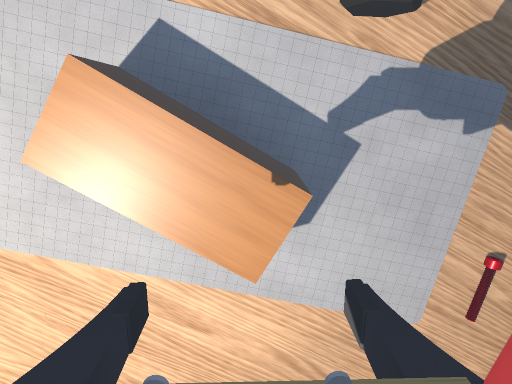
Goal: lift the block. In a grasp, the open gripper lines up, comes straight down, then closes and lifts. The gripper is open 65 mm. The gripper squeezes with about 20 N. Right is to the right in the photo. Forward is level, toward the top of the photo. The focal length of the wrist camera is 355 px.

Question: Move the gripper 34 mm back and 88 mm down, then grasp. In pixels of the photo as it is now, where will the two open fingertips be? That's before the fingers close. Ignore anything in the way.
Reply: (191, 268) and (300, 267)

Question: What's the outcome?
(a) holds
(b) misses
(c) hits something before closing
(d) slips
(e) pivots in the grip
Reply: d
